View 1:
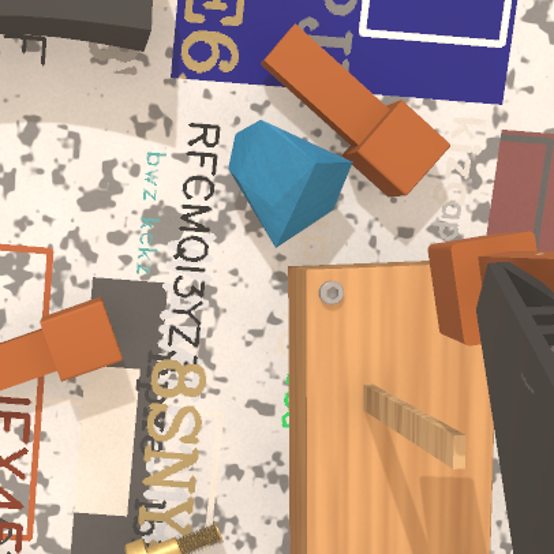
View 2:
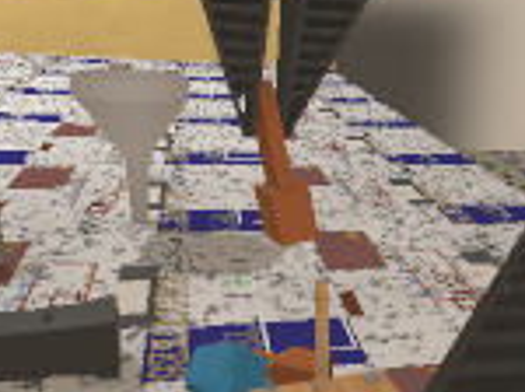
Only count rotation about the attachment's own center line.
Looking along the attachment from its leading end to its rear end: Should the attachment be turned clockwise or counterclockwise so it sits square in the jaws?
counterclockwise
